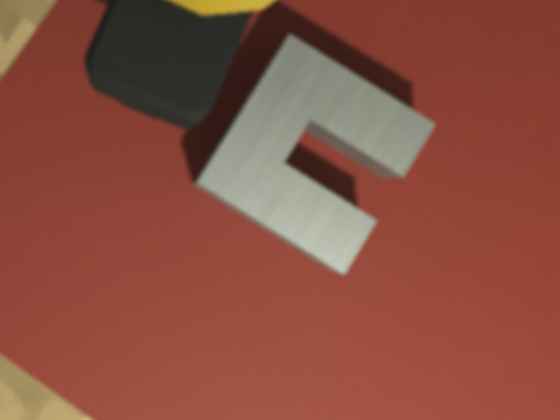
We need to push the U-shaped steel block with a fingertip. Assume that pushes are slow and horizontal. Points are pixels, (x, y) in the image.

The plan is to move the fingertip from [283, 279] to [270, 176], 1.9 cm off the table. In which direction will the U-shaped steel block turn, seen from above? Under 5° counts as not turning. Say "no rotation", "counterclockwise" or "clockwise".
clockwise
